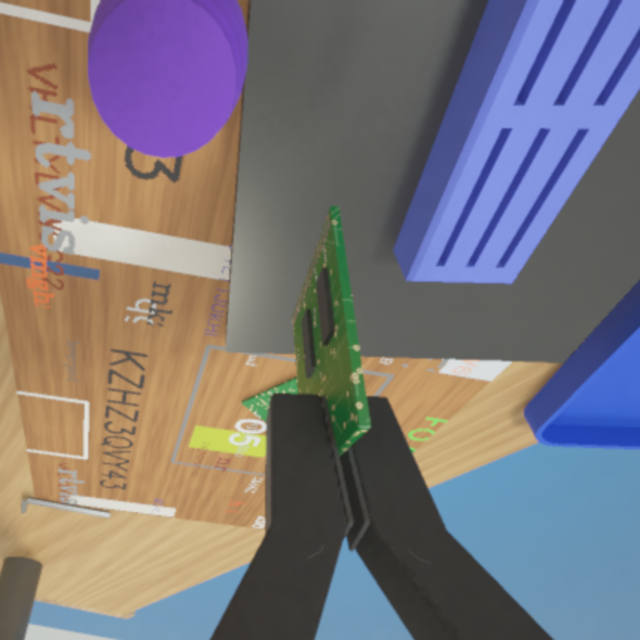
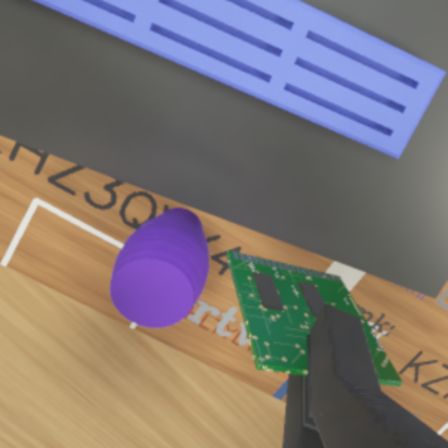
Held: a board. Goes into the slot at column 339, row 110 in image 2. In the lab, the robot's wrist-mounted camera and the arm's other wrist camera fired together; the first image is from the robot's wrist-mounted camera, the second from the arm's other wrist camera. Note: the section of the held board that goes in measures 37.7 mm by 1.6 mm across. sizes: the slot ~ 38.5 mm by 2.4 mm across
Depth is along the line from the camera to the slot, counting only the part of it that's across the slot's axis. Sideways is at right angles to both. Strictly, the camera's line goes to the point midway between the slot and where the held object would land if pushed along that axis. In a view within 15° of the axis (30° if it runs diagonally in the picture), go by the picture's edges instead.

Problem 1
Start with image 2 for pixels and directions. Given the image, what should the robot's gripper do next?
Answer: Swing the board's rear end 12° left and 8° towards the camera, pivoting on its leading end. Shift the board 27 mm right and 35 mm towards the camera. Then slide it straight in.
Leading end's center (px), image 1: x=311, y=269
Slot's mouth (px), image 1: x=469, y=205
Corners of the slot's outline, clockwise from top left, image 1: x=501, y=128, x=512, y=128, x=444, y=266, x=435, y=266
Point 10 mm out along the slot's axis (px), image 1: x=484, y=227
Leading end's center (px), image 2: x=285, y=265
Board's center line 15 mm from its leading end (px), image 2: x=300, y=297
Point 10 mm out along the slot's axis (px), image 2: x=344, y=117
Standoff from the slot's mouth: 29 mm
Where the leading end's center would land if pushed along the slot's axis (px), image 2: x=284, y=223
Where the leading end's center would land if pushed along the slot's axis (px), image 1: x=297, y=201
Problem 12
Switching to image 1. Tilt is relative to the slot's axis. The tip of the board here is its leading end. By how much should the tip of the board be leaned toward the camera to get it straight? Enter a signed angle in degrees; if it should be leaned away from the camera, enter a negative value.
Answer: -12°
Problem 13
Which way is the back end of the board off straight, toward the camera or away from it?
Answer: Away from the camera, by 12°.
